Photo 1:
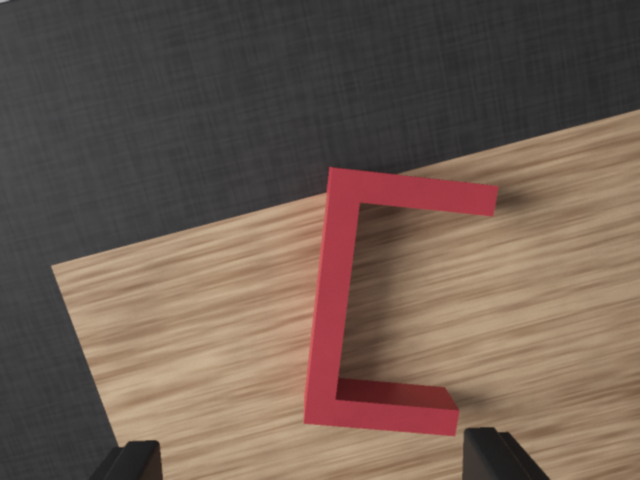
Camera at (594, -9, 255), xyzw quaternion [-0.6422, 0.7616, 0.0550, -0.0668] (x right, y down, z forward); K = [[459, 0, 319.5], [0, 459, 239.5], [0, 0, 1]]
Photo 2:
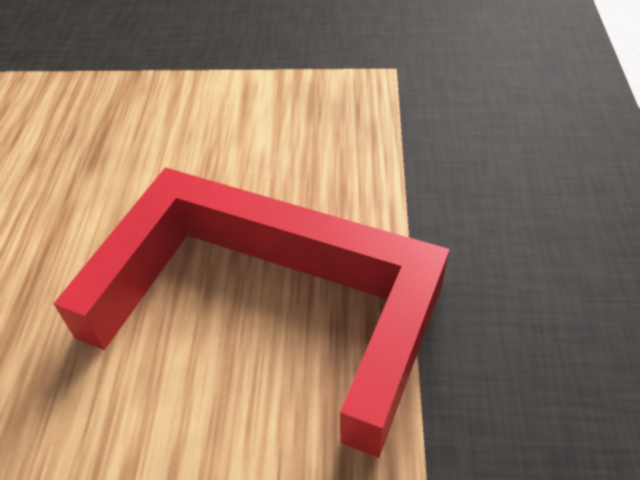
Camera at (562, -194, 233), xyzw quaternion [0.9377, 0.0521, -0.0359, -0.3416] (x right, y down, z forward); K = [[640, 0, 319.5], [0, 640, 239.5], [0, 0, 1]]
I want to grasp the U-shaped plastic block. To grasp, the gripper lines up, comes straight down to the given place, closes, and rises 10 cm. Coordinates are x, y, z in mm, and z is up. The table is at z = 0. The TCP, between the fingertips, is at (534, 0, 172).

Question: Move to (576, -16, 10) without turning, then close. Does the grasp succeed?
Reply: No.
